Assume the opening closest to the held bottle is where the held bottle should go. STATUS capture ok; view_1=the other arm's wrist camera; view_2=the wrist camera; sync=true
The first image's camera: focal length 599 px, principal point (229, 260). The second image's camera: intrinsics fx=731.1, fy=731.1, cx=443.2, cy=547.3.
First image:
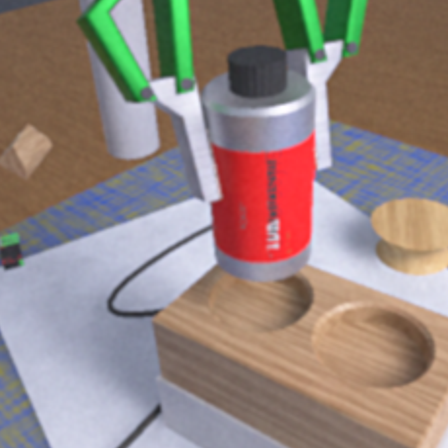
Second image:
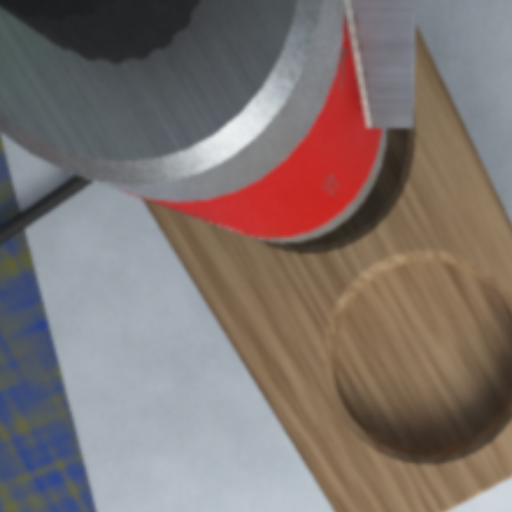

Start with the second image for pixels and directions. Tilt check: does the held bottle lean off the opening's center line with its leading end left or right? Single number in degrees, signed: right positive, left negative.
0
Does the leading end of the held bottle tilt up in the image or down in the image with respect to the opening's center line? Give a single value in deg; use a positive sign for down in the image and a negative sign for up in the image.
0
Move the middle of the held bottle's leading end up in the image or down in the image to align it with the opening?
up
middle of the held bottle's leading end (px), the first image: (262, 253)
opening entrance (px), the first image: (259, 293)
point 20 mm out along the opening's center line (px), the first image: (258, 261)
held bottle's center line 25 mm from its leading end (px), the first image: (261, 207)
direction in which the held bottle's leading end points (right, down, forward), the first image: [0.06, 0.79, 0.61]
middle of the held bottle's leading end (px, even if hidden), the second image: (278, 125)
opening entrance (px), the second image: (302, 131)
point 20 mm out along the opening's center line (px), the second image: (284, 109)
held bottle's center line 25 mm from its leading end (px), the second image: (245, 89)
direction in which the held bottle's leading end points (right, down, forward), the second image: [0.01, -0.31, 0.95]
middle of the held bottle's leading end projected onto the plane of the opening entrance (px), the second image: (303, 153)
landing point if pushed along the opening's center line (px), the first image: (263, 299)
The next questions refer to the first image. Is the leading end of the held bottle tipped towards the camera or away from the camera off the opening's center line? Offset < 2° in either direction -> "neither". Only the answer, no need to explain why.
neither
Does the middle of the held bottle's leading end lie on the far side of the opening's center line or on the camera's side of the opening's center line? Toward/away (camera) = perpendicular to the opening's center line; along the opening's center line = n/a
camera's side
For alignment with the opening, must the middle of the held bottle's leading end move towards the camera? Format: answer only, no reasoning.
no
